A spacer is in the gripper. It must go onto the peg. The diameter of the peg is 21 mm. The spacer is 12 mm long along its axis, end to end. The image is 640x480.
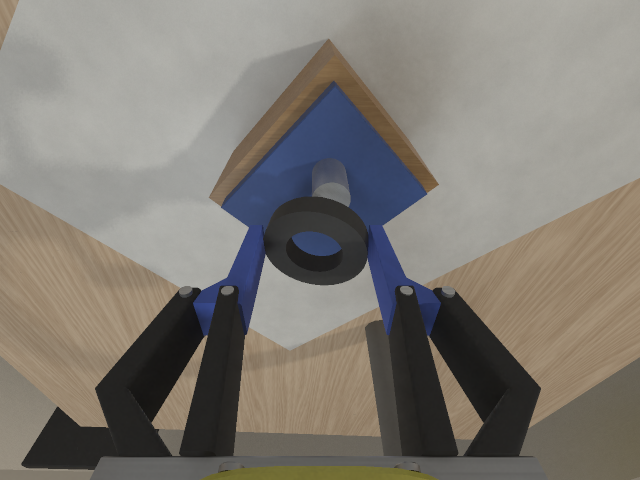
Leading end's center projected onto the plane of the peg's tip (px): [317, 223]
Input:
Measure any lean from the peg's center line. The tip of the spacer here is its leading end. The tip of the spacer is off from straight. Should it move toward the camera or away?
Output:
away
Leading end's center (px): [317, 237]
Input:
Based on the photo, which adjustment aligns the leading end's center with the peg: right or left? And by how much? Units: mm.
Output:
8.1 mm right
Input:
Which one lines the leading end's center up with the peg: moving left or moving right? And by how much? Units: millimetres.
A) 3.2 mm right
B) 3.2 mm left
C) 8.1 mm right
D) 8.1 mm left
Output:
C
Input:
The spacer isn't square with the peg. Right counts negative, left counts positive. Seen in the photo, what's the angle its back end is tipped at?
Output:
10°
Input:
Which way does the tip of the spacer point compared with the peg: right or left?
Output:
Right
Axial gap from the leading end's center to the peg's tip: 12.4 mm
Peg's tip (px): [331, 200]
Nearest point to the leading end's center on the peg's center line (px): [332, 213]
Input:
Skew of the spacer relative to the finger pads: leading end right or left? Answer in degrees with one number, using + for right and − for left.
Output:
+10
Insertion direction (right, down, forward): [0.00, -0.65, 0.76]
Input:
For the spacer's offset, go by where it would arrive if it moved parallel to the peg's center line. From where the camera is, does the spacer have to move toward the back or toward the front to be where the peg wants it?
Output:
front
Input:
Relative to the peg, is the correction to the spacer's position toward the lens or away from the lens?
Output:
Toward the lens
